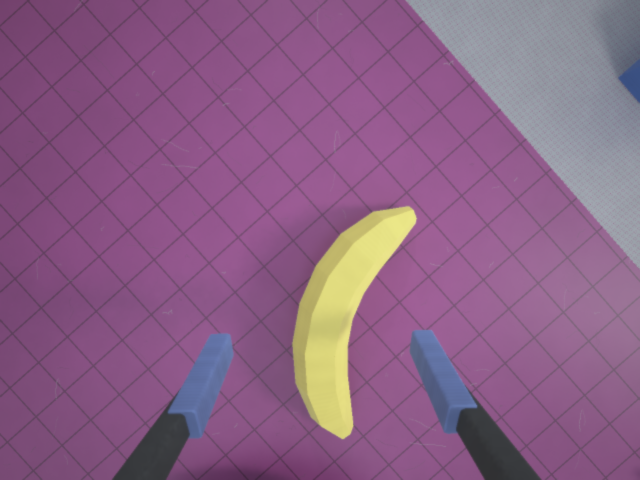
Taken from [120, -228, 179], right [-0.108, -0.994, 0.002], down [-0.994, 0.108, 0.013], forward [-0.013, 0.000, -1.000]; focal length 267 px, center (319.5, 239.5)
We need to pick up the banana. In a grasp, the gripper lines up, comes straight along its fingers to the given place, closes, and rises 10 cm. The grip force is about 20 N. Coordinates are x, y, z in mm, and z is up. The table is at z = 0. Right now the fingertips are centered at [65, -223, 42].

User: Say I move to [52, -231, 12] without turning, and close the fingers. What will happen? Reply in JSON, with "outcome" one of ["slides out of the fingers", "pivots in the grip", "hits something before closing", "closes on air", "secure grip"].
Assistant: {"outcome": "secure grip"}
